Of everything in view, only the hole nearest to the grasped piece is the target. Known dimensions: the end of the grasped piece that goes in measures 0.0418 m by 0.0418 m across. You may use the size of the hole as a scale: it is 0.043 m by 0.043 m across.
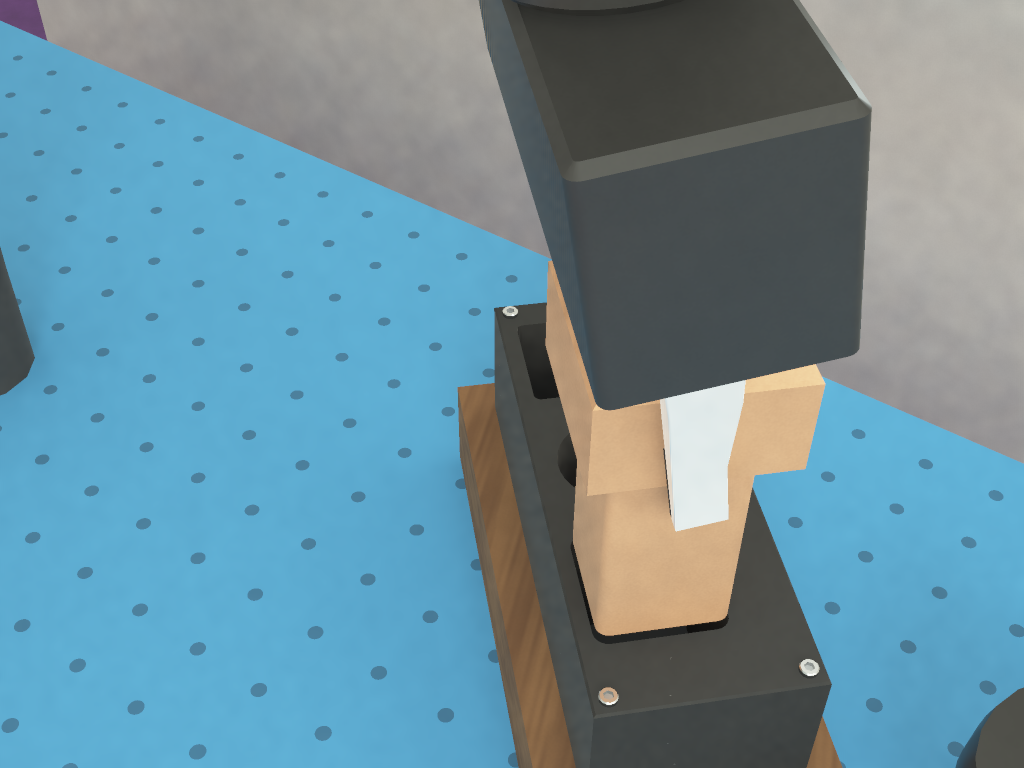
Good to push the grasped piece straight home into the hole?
Yes. It's lined up and straight, so slide it straight in.

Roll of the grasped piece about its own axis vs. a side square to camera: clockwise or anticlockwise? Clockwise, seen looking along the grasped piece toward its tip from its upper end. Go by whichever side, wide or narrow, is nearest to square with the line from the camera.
Anticlockwise
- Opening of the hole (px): [647, 581]
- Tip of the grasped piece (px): [648, 574]
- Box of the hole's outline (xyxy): [567, 521, 732, 646]
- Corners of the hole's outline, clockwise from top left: [567, 537], [695, 521], [732, 627], [595, 646]
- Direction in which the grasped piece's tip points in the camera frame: [0.00, 0.72, 0.69]
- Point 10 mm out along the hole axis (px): [650, 561]
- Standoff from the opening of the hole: 0.0034 m
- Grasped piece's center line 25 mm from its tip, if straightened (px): [654, 522]
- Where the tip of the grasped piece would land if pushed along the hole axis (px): [647, 580]
